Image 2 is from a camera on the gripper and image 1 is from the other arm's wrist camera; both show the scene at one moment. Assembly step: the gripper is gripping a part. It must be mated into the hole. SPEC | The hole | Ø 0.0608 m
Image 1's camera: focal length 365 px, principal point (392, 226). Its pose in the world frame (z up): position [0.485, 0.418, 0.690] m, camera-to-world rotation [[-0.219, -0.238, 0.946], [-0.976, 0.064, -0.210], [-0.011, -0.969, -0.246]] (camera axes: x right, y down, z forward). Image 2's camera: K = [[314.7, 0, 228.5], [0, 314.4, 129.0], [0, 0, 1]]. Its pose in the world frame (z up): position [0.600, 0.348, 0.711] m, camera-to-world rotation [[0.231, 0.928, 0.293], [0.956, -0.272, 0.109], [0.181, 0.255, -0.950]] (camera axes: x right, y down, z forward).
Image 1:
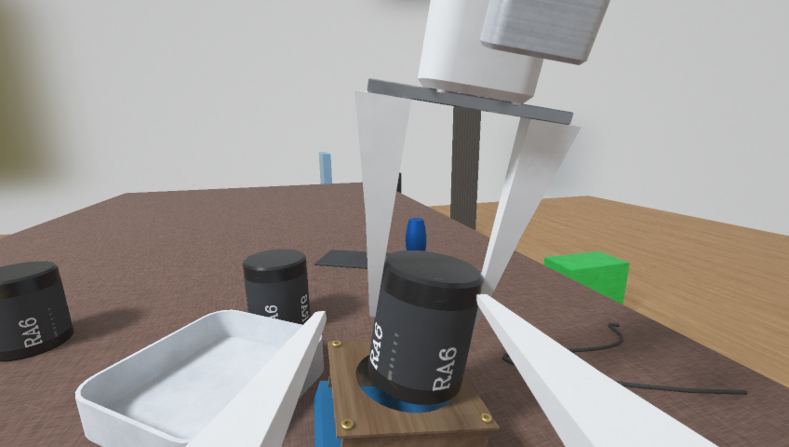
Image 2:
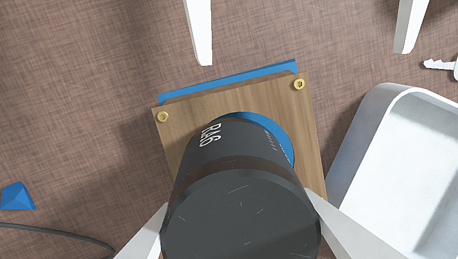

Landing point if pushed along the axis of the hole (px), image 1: (413, 377)
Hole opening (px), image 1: (405, 377)
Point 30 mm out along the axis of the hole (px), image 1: (412, 332)
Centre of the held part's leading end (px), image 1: (414, 374)
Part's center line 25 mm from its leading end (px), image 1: (420, 337)
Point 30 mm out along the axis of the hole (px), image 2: (246, 187)
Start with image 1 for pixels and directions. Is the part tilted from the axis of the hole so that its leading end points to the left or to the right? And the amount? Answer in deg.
0°
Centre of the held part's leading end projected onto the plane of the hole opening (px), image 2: (233, 163)
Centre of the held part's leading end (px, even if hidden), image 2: (233, 165)
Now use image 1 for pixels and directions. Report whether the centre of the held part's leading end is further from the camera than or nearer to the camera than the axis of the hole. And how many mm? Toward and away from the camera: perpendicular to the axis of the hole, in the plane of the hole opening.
1.2 mm further
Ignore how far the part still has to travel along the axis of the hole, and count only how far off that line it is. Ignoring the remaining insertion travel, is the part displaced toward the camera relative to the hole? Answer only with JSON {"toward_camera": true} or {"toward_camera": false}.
{"toward_camera": false}
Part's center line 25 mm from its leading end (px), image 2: (235, 185)
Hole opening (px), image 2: (241, 162)
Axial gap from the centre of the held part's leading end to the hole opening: 2.4 mm
